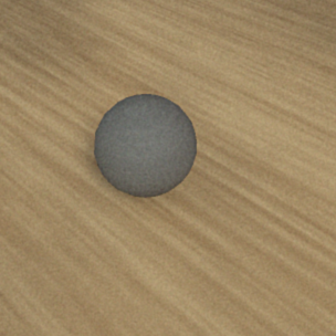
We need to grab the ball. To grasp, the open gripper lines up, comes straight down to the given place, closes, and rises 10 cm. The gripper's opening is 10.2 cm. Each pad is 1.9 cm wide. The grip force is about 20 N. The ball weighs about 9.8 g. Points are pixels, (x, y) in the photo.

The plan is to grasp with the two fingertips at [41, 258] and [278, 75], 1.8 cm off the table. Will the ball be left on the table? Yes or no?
No
